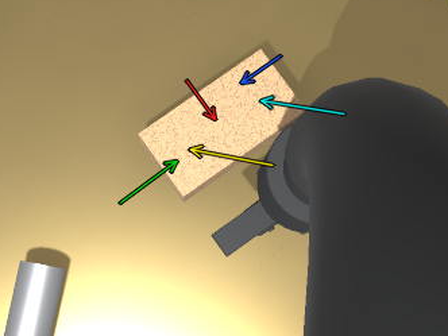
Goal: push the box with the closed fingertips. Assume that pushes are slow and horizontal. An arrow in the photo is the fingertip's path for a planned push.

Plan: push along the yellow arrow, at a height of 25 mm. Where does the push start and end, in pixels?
From [273, 165] to [190, 149]

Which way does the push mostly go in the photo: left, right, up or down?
left

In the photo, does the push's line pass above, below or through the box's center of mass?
Below it

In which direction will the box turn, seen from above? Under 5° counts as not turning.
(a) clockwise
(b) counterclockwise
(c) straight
a
